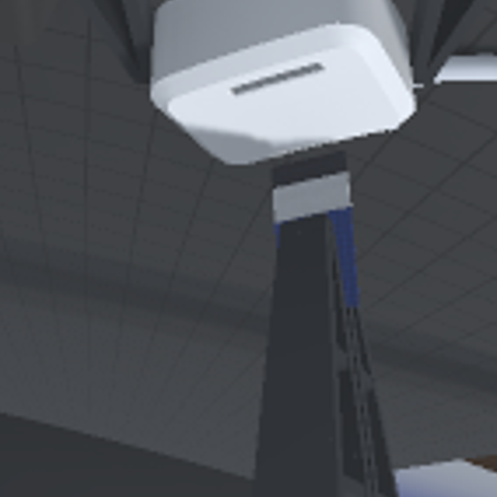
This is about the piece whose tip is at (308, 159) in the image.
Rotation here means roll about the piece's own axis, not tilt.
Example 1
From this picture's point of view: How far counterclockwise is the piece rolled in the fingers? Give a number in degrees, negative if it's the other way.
0
